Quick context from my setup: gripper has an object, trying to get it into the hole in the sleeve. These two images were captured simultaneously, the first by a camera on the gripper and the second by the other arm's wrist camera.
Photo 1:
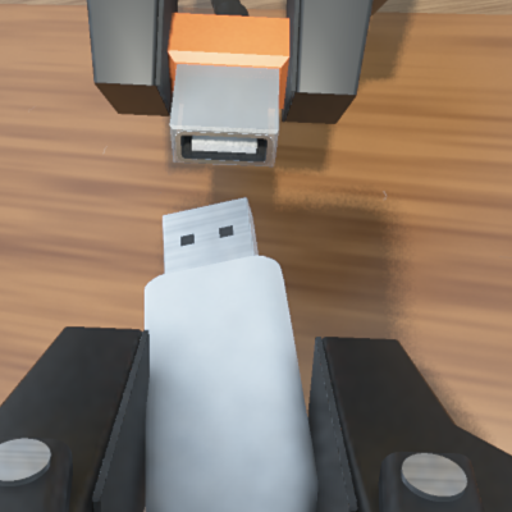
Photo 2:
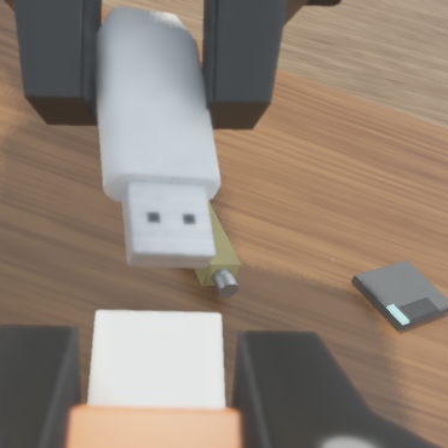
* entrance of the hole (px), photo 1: (223, 148)
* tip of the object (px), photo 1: (208, 216)
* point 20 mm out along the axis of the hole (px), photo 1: (217, 263)
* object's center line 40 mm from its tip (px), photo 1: (233, 498)
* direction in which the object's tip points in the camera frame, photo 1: [-0.10, -0.77, 0.63]
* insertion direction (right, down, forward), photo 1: [0.03, -0.85, 0.52]
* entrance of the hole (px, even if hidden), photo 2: (158, 326)
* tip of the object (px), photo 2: (171, 260)
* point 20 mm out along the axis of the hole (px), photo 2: (161, 208)
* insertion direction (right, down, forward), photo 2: [-0.02, 0.84, -0.55]
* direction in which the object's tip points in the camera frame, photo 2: [0.10, 0.90, -0.41]
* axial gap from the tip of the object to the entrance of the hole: 11 mm
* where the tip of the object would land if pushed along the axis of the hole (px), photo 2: (170, 331)
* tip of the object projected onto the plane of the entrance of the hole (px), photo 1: (212, 153)
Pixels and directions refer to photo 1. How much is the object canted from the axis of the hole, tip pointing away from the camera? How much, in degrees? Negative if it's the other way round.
9
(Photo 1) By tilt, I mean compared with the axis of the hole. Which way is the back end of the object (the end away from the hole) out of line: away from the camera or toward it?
Toward it
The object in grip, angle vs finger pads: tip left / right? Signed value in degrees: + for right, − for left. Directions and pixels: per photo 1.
-7
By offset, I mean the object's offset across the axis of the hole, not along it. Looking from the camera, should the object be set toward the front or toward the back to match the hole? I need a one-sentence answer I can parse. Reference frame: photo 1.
It should be set toward the front.
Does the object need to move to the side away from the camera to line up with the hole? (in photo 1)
No
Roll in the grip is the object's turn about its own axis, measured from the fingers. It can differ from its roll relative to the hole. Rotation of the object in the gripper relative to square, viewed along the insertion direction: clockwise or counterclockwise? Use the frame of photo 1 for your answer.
Counterclockwise
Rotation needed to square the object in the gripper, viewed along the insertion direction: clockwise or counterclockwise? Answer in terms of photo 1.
Clockwise
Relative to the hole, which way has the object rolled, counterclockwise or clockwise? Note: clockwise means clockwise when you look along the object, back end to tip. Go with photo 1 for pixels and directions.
counterclockwise
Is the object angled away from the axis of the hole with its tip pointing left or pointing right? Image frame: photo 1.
left
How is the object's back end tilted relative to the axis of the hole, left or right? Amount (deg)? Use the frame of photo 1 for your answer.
right, 7°
